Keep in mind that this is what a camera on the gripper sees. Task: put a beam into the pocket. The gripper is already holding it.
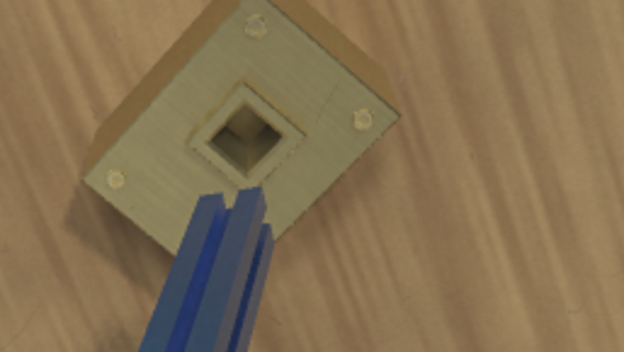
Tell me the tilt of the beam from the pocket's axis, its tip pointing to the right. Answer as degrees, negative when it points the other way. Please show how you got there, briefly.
Tip at [237, 219]
30 mm back along its center line: [209, 307]
If it were straight, that would be at [236, 298]
The difference has a component of 27.9 px to the left
At about 7.32 px/mm, that's 27.9 / 7.32 = 3.8 mm
Its back end leans asin(3.8 / 30) = 7° that way, so its tip points to the right
Answer: 7

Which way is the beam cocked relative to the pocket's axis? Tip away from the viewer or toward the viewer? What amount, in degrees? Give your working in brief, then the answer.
Tip at [237, 219]
30 mm back along its center line: [209, 307]
If it were straight, that would be at [236, 298]
The difference has a component of 9.3 px away from the viewer
At about 6.6 px/mm, that's 9.3 / 6.6 = 1.4 mm
Its back end leans asin(1.4 / 30) = 3° that way, so its tip points toward the viewer
Answer: toward, 3°

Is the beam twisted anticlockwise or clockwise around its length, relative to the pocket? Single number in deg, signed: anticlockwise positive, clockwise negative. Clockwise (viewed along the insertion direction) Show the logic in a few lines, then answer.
Across its tip, its midline runs from [206, 224] to [268, 215]
Matched to the pocket, that would run from [216, 240] to [258, 199]
So it's rolled about 36° clockwise
Answer: -36

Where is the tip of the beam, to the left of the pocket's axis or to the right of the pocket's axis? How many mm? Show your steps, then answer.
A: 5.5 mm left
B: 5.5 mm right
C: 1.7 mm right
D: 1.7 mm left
Tip at [237, 219], pocket at [246, 139]
Gap along the axis ≈ 63.0 mm
Pushed straight in, it lands at [237, 106]
Its miss has a component of 8.4 px to the left
Scale that way ≈ 5.02 px/mm
Offset = 8.4 / 5.02 = 1.7 mm
Answer: D

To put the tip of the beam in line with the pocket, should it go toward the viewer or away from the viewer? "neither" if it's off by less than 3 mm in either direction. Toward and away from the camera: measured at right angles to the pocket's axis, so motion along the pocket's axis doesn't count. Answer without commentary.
away

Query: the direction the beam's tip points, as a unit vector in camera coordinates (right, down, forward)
[0.25, -0.43, 0.87]
